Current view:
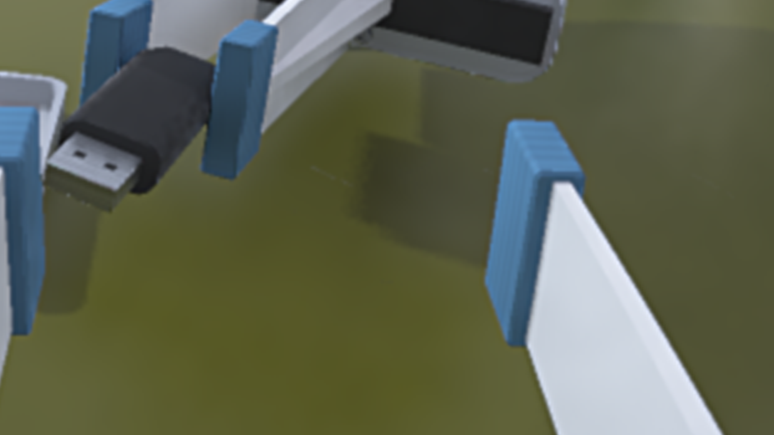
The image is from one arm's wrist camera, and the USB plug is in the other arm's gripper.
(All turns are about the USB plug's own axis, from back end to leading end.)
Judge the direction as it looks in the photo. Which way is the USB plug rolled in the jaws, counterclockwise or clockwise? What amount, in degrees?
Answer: clockwise, 9°
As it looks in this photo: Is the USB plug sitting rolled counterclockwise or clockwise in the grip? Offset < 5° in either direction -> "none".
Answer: clockwise
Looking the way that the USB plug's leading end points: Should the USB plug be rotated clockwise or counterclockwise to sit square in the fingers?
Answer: clockwise
